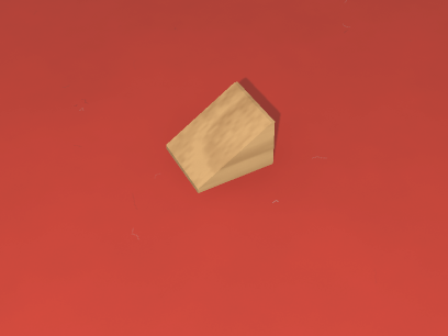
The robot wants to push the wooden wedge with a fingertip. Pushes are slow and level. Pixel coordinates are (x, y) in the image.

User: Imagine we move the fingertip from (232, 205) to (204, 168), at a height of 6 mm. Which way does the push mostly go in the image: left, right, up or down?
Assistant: up

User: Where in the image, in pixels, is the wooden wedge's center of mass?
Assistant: (228, 138)

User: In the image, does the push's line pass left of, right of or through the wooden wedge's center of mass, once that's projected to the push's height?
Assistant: Left of it

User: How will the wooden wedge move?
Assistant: It slides, and turns clockwise by about 25° (seen from above).
